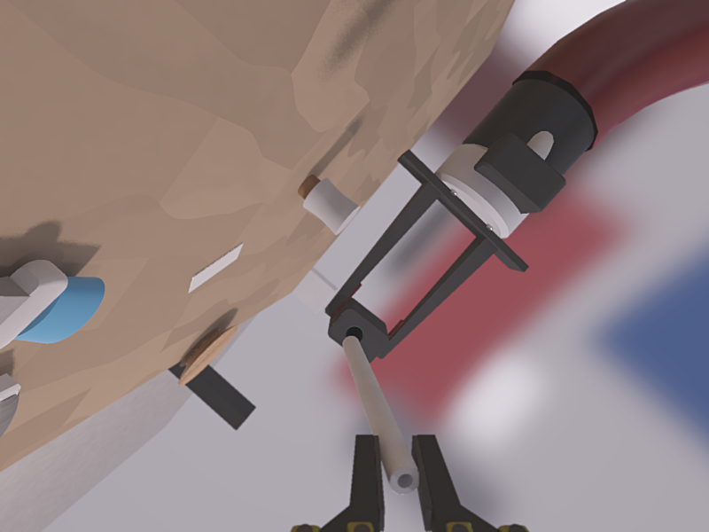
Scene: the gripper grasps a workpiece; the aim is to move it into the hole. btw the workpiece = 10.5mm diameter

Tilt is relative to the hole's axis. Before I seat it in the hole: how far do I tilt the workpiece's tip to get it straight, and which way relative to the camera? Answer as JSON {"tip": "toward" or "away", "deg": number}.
{"tip": "toward", "deg": 3}

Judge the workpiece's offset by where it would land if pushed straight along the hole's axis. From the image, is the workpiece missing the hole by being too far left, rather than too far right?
Yes

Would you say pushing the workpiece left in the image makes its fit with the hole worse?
Yes

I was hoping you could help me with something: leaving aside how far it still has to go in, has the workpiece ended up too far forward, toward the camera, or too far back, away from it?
forward

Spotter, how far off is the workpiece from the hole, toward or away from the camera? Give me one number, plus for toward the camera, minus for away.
+2.9 mm

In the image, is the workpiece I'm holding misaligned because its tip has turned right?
No

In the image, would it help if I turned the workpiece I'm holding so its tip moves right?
Yes

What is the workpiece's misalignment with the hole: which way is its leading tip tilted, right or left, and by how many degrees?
Left, 9 degrees
